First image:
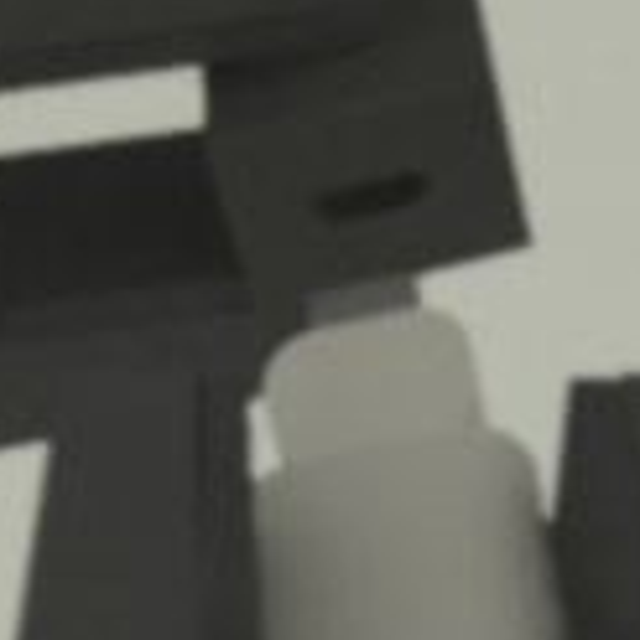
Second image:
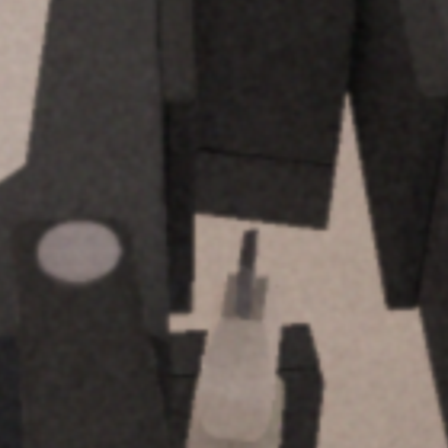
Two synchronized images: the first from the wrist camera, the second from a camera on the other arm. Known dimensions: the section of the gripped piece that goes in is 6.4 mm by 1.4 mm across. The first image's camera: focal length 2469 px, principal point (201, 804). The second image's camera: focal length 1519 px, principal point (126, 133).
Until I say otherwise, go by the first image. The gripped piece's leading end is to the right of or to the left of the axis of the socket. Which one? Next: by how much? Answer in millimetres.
1 mm left

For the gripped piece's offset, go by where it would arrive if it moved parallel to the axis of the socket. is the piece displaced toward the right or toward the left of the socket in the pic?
toward the left

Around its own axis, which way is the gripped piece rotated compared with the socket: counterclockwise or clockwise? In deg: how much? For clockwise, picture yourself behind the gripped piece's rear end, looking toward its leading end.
2 degrees clockwise

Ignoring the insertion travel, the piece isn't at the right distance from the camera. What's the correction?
Bring it closer to the camera.

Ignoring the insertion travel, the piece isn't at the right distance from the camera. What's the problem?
It's too far from the camera.
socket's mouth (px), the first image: (371, 199)
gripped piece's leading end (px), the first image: (364, 292)
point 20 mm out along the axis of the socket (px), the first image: (394, 381)
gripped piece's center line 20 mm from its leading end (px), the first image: (388, 493)
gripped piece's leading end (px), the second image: (248, 248)
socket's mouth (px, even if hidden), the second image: (265, 164)
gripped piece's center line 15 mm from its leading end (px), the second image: (240, 367)
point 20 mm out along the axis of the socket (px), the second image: (252, 331)
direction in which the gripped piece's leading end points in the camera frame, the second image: [0.01, -0.82, -0.58]
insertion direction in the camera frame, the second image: [0.01, -0.82, -0.58]
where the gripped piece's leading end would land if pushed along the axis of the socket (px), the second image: (253, 170)
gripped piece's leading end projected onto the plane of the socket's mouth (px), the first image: (356, 217)

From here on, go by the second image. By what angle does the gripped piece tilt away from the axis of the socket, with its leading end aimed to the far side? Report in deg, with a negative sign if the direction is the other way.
0
